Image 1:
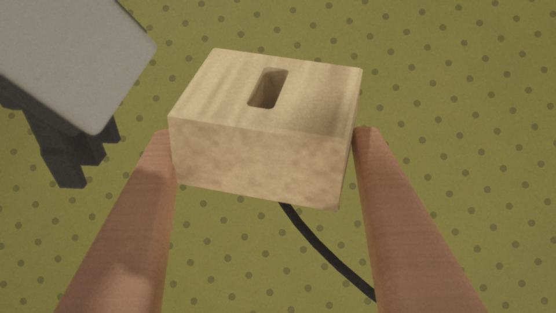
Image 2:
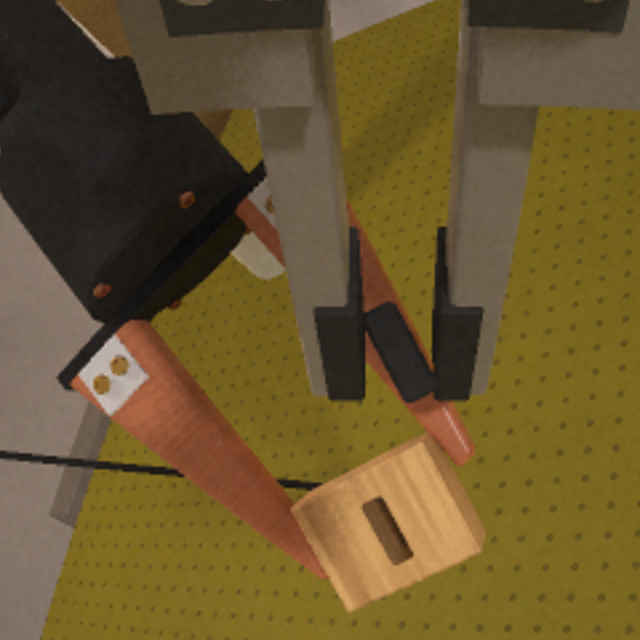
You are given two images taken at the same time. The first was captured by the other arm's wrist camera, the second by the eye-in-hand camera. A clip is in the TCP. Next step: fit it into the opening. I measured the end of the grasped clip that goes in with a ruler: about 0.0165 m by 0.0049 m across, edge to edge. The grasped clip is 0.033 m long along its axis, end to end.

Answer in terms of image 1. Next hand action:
Tilt the clip's rear end 9° to the right and 4° nearer to the camera, pivoting on its tip. Shift the clip 37 mm to the right and 25 mm further from the camera. Then slide it straight in.
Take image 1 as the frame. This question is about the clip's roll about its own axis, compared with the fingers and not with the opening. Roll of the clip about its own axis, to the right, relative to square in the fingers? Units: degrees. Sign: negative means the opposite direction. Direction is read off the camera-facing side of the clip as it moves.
28
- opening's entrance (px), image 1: (268, 86)
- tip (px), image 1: (91, 161)
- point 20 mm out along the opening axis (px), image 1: (270, 4)
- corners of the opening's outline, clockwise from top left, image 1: (264, 66), (289, 69), (272, 110), (245, 105)
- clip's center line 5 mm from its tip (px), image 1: (82, 139)
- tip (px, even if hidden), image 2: (399, 353)
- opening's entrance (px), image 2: (387, 531)
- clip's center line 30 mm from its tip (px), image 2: (399, 352)
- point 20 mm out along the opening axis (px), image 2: (372, 555)
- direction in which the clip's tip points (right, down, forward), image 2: [0.03, -0.08, 1.00]
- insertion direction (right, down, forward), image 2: [0.18, -0.16, 0.97]
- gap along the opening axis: 2 mm
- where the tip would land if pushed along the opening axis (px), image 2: (400, 352)
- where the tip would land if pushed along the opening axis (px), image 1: (93, 171)
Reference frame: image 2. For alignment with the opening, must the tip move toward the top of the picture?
no
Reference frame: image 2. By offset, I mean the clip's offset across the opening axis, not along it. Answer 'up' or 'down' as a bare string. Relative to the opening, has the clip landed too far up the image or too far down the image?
up
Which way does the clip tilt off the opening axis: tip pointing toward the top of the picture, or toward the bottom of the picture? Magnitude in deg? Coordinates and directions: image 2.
down, 5°
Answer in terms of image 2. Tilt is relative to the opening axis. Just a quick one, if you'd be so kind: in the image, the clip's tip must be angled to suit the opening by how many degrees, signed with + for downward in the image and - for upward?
-5°
